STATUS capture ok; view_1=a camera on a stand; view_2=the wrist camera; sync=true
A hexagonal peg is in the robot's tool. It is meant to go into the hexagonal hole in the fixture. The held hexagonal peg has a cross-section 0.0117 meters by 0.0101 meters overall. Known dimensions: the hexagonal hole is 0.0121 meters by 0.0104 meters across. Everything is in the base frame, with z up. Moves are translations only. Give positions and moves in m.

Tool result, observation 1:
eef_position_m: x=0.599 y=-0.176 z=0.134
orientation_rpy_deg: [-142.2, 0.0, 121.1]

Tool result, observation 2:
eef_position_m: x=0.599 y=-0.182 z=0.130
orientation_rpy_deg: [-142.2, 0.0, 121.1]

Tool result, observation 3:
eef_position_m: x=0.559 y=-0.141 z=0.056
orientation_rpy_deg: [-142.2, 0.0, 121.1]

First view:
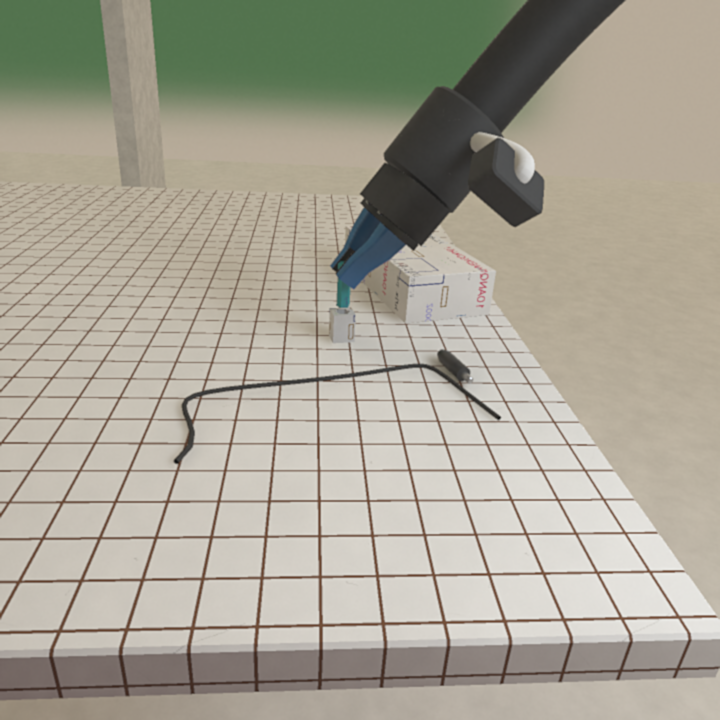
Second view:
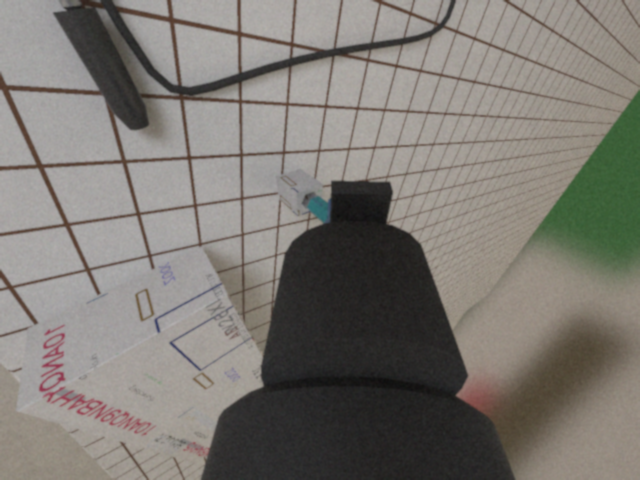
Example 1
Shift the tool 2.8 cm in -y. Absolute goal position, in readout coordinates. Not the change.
x=0.559 y=-0.169 z=0.056
